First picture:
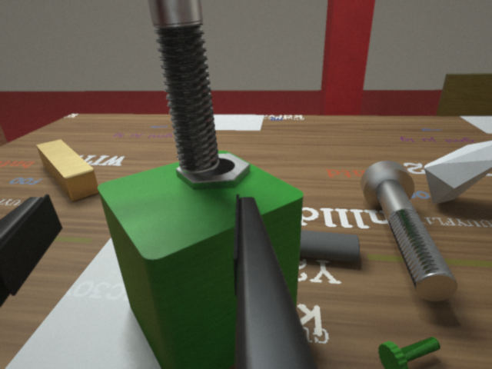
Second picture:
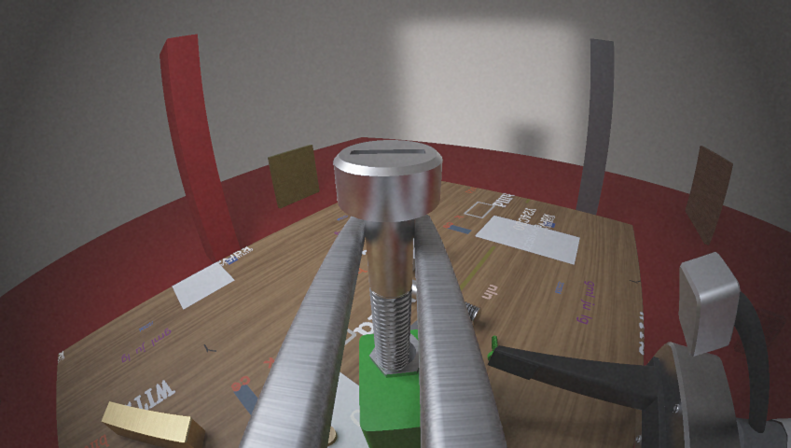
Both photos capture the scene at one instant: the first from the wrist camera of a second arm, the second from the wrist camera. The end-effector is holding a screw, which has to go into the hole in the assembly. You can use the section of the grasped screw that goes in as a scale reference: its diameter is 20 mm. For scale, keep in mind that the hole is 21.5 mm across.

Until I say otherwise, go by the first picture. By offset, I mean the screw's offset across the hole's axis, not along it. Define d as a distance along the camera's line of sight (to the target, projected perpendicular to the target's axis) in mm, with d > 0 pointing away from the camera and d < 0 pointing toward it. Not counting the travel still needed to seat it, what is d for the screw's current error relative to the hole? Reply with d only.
1
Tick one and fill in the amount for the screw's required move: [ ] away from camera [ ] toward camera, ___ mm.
Toward camera, 1 mm
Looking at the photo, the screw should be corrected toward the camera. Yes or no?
Yes
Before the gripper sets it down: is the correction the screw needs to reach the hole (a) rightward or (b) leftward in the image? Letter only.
a
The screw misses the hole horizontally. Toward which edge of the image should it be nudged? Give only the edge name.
right
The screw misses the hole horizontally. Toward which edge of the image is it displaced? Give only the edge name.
left
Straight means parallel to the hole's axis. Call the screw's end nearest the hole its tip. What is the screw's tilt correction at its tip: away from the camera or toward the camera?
The tip needs 4° toward the camera.
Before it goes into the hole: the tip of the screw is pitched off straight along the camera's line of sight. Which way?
Away from the lens
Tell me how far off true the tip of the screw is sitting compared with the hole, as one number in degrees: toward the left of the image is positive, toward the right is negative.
-2°
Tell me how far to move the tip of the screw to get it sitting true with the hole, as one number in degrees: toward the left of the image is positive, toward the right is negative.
2°
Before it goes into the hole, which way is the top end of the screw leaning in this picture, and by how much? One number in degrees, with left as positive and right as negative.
2°
